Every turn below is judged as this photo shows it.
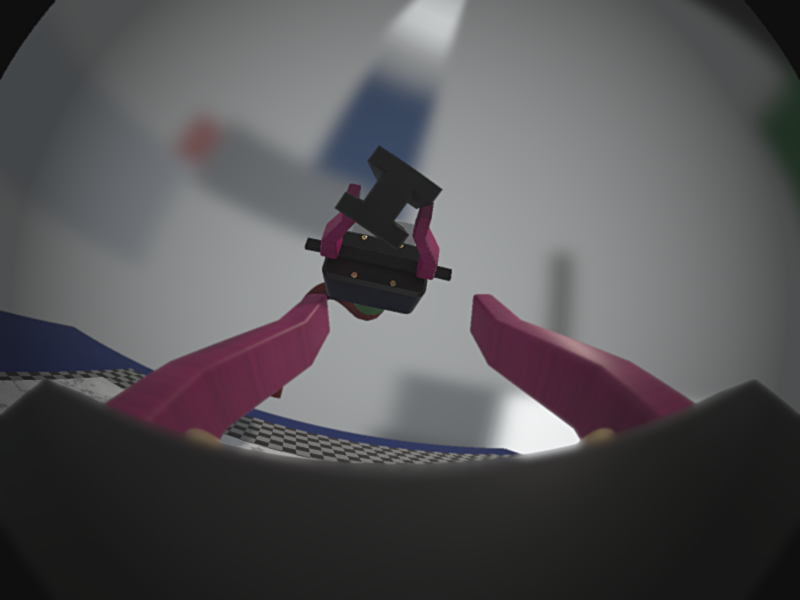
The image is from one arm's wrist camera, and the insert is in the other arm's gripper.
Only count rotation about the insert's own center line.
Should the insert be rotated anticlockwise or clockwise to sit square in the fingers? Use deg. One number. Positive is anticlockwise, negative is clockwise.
+22
